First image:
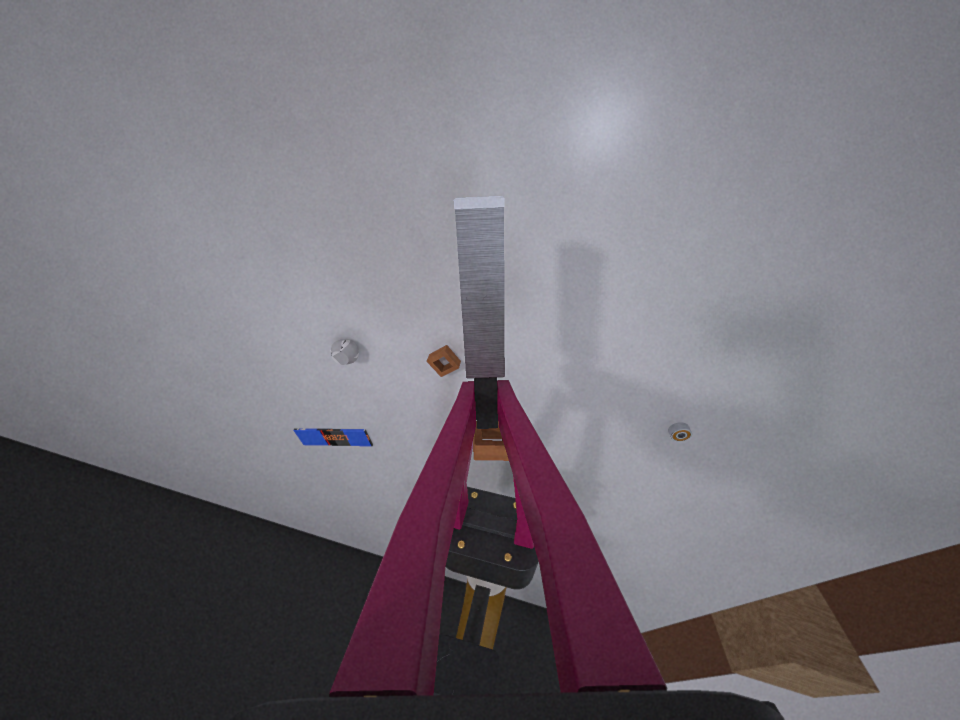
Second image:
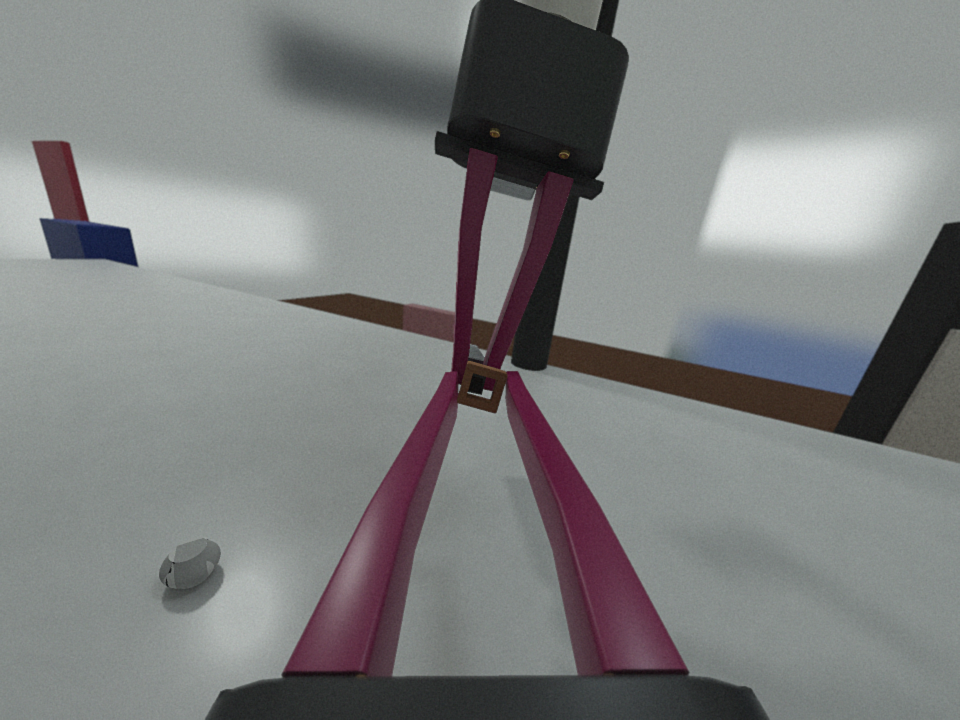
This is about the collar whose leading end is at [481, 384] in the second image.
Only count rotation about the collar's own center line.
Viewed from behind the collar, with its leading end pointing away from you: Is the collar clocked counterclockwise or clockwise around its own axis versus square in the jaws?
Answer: Clockwise
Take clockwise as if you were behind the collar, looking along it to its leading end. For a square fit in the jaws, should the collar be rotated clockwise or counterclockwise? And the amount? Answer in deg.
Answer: 16° counterclockwise
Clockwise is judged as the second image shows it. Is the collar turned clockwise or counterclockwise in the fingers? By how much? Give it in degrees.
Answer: 16° clockwise
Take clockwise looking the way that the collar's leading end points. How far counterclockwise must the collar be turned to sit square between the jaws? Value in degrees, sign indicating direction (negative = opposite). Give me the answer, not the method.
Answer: 16
